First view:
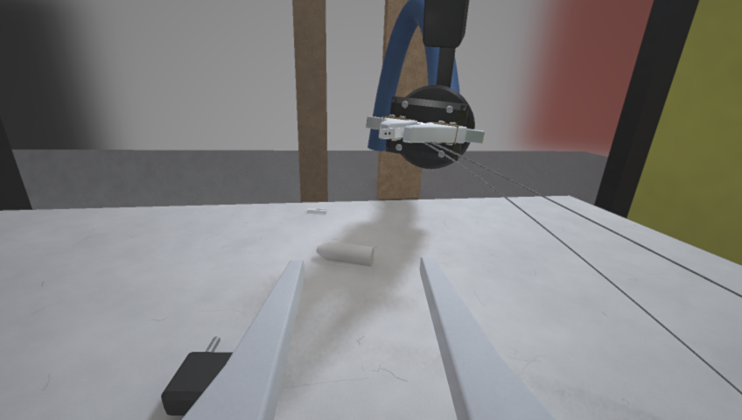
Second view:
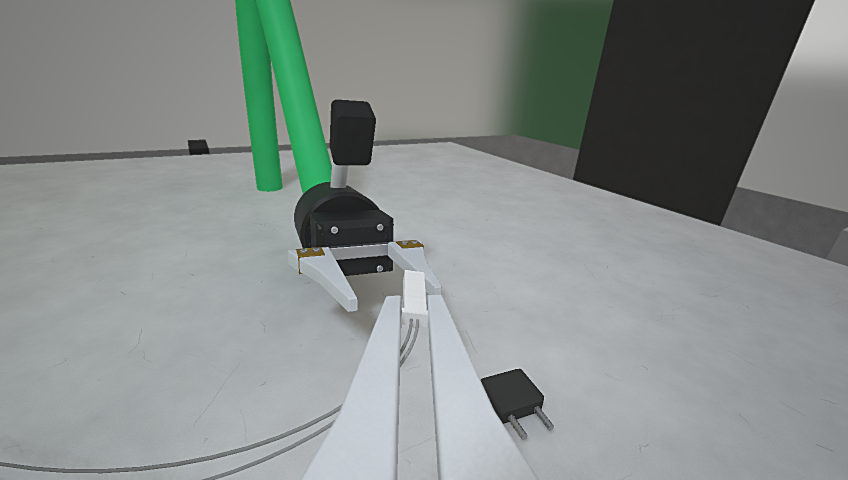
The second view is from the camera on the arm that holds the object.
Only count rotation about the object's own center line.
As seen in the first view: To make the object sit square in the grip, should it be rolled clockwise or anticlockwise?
clockwise
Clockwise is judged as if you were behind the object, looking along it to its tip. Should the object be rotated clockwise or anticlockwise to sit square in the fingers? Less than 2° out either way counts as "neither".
anticlockwise
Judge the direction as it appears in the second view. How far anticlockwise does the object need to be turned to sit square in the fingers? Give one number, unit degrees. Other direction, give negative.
10
